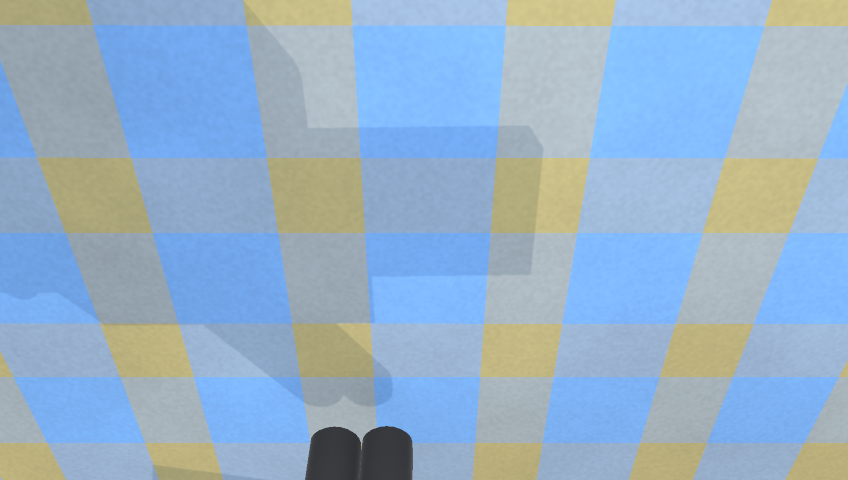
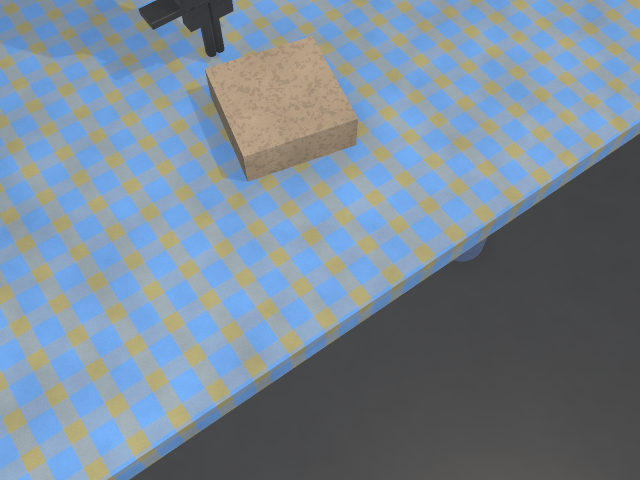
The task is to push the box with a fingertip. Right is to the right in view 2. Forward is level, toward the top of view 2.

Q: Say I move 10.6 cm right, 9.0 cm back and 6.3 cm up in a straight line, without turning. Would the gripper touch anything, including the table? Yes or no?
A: Yes
